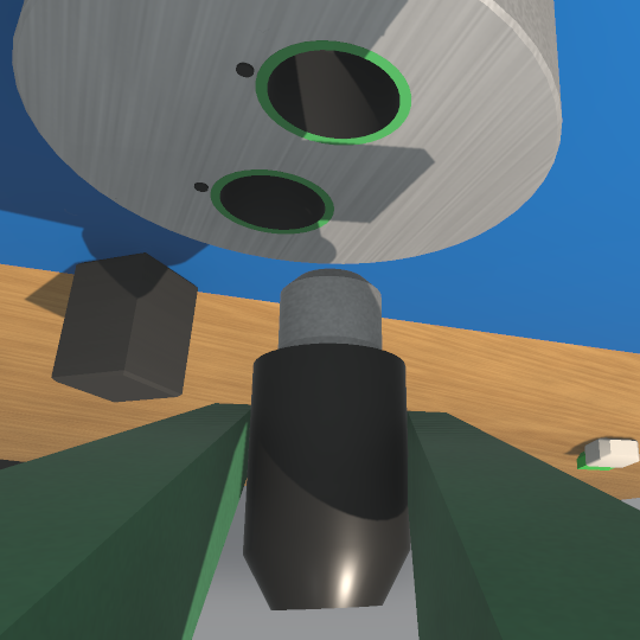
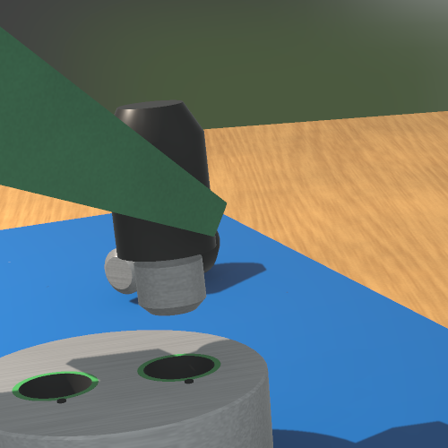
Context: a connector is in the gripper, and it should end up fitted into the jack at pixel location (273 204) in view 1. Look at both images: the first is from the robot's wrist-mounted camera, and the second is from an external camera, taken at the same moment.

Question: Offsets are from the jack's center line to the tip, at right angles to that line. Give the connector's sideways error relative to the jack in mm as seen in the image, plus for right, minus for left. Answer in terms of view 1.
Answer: +10 mm

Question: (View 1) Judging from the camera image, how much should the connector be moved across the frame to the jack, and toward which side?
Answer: 10 mm toward the left

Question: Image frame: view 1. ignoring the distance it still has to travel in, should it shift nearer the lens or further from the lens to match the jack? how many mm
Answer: nearer the lens, 5 mm

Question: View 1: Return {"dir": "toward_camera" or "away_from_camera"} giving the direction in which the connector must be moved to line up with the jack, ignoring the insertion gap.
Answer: {"dir": "toward_camera"}

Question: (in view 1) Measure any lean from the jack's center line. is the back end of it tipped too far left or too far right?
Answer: right

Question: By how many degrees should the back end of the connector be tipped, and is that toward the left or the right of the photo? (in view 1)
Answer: 3°, toward the left.
